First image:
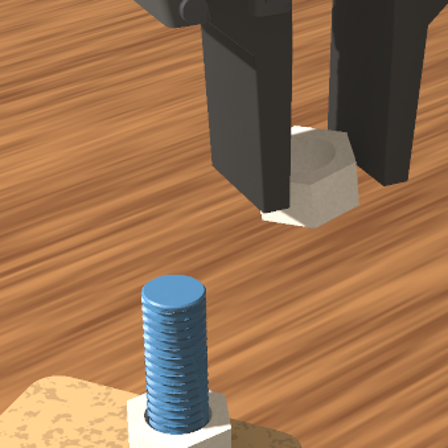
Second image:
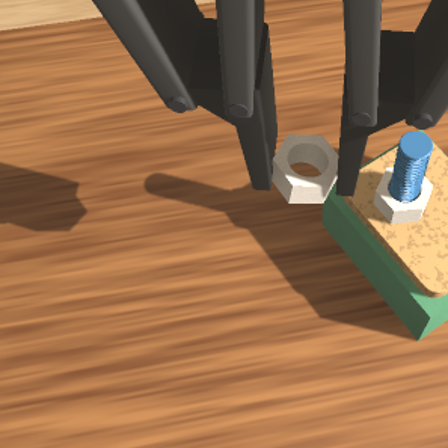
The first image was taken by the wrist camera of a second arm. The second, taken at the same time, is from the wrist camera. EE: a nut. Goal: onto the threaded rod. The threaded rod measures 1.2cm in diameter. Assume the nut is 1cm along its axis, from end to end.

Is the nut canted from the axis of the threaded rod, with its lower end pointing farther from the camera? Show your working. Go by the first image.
If it were straight, the nut would be seen about 63° from end-on
It's seen about 57° from end-on
Its rear end leans 63 - 57 = 6° closer to the camera, so its lower end points farther from the camera
Answer: yes

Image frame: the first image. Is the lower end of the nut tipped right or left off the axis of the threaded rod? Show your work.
Lower end at [307, 198]
10 mm back along its center line: [302, 155]
If it were straight, that would be at [308, 152]
The difference has a component of 6.0 px left
At about 5.13 px/mm, that's 6.0 / 5.13 = 1.2 mm
Its rear end leans asin(1.2 / 10) = 7° that way, so its lower end points right
Answer: right

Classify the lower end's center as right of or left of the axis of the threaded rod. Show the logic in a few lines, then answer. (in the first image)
Lower end at [307, 198], threaded rod at [173, 289]
Gap along the axis ≈ 1.9 mm
Pushed straight on, it lands at [306, 206]
Its miss has a component of 132.9 px right
Scale that way ≈ 5.27 px/mm
Offset = 132.9 / 5.27 = 25.2 mm
Answer: right

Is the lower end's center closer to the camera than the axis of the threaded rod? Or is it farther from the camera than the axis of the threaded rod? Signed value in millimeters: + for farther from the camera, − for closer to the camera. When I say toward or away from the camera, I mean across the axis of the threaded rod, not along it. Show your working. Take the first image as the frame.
The first image: lower end at [307, 198], threaded rod at [173, 289]
The second image: lower end at [303, 178], threaded rod at [416, 144]
Let g be the gap along the axis, d the offset away from the first image's camera, and s the offset to the right in the first image
s ≈ 25.2 mm
In the first image it looks 17.4 mm out along the axis: 0.86 g + 0.51 d - 0.03 s = 17.4
In the second image it looks -18.8 mm out along the axis: 0.6 g - 0.77 d + 0.2 s = -18.8
Solving: g = 1.9 mm, d = 32.4 mm
Answer: 32.4
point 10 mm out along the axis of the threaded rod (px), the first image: [171, 240]
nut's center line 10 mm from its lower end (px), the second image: [308, 160]
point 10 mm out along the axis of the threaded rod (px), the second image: [421, 125]
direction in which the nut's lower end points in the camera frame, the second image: [-0.17, 0.41, 0.89]
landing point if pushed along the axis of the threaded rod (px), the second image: [303, 181]

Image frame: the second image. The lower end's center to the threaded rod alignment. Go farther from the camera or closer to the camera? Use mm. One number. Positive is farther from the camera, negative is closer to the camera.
20.3

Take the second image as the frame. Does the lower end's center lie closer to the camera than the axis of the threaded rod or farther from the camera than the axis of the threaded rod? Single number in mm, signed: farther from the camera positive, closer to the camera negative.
-20.3
